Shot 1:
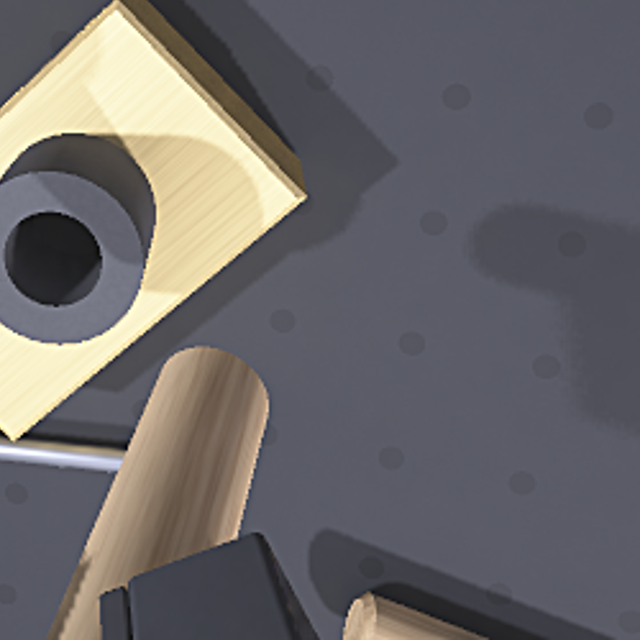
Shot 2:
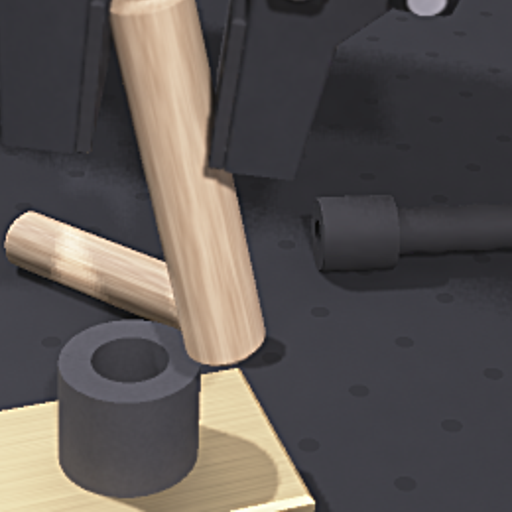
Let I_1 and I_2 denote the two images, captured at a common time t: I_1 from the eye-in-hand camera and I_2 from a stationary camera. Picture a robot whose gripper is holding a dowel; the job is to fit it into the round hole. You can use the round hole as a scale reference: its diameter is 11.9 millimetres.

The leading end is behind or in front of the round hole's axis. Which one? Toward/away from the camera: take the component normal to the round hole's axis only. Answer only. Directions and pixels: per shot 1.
behind
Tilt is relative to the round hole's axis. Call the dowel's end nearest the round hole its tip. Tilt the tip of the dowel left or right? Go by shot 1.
Left
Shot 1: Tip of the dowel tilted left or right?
Right
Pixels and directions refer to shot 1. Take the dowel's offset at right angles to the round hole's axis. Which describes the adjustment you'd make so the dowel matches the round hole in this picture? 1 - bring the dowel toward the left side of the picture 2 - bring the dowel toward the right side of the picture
1
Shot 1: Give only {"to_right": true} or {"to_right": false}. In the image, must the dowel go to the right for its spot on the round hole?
{"to_right": false}
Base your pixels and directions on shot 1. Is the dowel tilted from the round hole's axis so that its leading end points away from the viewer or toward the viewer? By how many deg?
10° toward
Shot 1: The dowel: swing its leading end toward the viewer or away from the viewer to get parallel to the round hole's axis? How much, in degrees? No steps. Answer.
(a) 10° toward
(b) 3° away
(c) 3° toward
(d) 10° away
d
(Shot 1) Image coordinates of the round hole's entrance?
[52, 259]
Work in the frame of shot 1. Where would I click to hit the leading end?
[215, 387]
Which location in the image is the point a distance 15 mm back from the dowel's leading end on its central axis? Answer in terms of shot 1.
[180, 491]
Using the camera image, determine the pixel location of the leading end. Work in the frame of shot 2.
[227, 346]
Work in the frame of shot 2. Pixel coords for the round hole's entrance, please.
[130, 359]
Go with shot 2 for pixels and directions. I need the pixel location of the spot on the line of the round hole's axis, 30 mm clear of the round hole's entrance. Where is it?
[133, 184]
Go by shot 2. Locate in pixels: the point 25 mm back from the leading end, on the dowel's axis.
[193, 195]
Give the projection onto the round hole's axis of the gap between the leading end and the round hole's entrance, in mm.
12.7
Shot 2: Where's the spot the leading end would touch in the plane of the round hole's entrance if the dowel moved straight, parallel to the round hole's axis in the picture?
[224, 422]
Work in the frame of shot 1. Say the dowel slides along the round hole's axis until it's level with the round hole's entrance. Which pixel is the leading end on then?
[218, 330]
